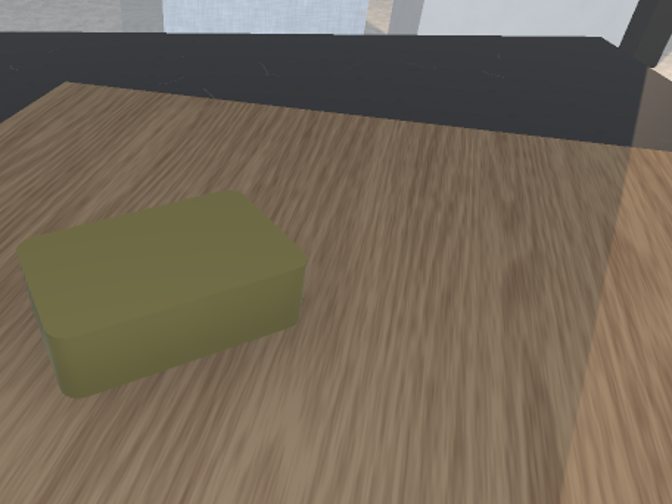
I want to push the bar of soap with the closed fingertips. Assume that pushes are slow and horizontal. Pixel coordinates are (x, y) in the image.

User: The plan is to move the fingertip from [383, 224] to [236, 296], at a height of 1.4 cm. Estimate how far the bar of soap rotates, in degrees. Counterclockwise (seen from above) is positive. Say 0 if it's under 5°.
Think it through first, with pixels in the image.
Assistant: In the image, it goes mostly left.
The center of mass is at [161, 281].
The push's line passes below the center of mass.
Pushing left, below the center of mass, turns it clockwise.
Answer: -17
